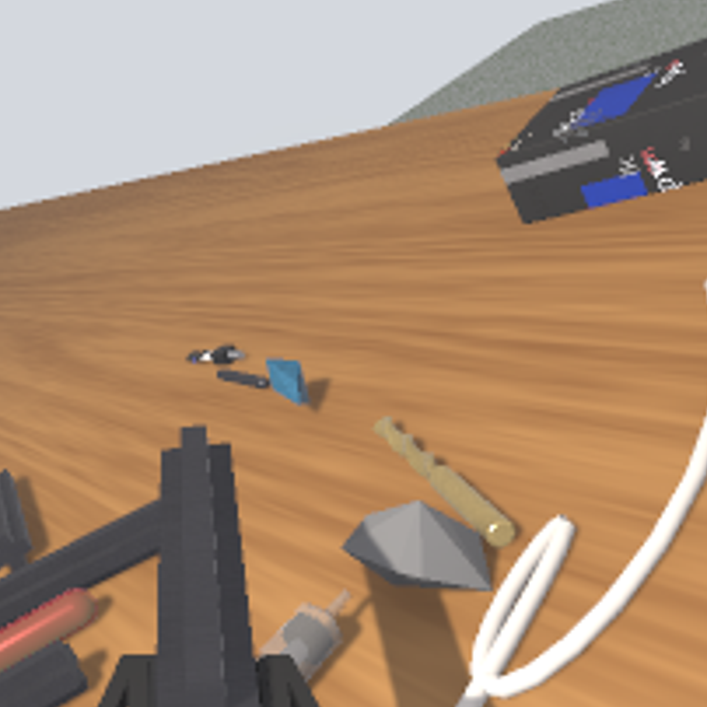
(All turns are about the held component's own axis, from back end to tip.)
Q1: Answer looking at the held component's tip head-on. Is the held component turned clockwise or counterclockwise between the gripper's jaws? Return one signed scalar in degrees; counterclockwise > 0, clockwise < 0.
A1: -8
